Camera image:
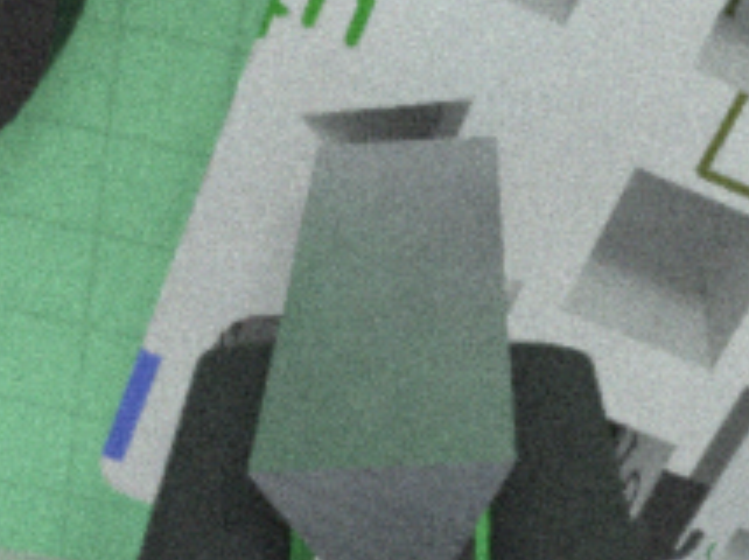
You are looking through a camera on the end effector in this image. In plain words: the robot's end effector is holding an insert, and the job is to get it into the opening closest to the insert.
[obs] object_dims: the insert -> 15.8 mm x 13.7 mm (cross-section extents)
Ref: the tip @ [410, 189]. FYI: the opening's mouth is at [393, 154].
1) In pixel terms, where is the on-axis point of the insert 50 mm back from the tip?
[391, 466]
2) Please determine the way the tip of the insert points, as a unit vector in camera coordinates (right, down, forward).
[0.00, -0.50, 0.86]
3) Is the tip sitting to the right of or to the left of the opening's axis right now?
Right
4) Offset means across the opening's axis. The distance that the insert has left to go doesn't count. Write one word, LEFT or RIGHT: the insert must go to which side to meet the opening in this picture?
LEFT
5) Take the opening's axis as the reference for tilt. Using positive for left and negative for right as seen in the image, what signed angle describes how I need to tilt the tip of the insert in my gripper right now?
-2°
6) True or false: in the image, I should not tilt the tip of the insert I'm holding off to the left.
True
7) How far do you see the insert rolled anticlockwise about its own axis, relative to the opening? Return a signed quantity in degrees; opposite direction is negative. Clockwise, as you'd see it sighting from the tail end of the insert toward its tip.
-4
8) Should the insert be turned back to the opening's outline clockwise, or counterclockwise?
counterclockwise
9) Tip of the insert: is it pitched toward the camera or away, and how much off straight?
Away, 5°
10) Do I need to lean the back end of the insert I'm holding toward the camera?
No.
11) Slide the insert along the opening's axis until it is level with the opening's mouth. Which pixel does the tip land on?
[417, 153]
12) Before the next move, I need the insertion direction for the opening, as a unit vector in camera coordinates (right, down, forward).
[0.05, -0.57, 0.82]
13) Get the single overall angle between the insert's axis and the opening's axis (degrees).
5°
